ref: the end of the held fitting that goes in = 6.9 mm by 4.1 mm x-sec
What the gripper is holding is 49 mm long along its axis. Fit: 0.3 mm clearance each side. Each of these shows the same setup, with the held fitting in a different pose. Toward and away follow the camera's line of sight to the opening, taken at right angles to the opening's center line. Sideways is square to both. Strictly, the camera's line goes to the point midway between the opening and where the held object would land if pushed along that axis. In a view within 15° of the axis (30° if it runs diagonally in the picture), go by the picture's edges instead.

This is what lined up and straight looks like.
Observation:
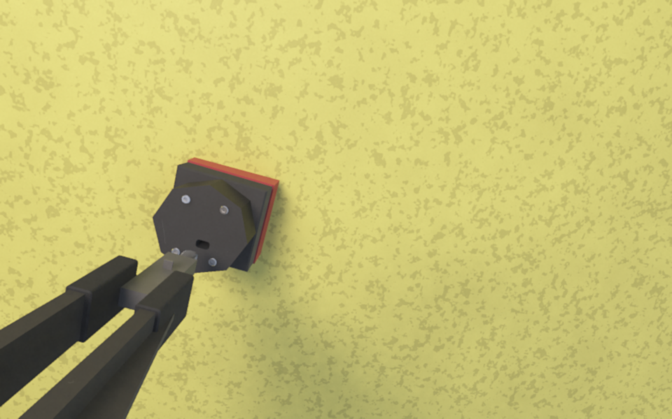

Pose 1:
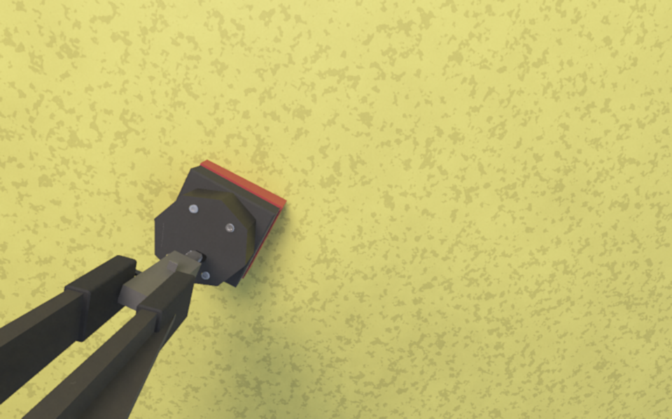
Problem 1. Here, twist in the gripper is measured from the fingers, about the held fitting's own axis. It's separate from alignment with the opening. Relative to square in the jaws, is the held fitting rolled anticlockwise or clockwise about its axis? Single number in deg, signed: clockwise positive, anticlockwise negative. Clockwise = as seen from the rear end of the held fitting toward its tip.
+10
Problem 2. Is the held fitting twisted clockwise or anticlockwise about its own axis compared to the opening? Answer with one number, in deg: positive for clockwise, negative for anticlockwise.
-3
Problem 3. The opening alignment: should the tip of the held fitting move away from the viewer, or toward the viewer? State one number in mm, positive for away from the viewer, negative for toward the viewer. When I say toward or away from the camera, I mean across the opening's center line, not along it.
+4
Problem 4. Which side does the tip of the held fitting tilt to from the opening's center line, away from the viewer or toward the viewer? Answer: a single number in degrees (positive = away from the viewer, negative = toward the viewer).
-2
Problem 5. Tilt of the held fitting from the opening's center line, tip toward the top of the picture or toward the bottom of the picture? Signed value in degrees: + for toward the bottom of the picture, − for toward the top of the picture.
+3
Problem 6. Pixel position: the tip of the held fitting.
[197, 254]
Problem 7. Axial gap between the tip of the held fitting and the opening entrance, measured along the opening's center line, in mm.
7 mm

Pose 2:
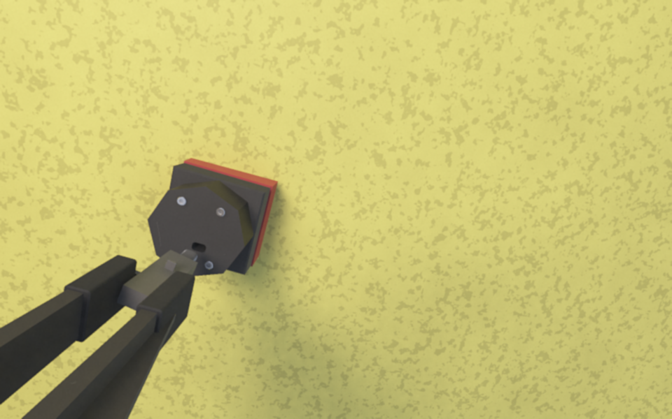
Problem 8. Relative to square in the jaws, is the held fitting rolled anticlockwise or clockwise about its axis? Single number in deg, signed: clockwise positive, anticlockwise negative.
+11
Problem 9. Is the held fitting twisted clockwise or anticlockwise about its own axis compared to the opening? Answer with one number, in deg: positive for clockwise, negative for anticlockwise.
+11
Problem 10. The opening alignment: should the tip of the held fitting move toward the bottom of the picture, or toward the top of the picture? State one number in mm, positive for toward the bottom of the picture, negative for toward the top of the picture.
0
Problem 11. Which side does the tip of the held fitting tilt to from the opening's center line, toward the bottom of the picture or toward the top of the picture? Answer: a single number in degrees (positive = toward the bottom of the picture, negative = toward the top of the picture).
0
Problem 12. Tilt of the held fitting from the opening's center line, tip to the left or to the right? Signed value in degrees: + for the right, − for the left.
0
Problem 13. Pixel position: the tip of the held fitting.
[192, 253]
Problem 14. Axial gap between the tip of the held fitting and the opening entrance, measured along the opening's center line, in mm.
9 mm
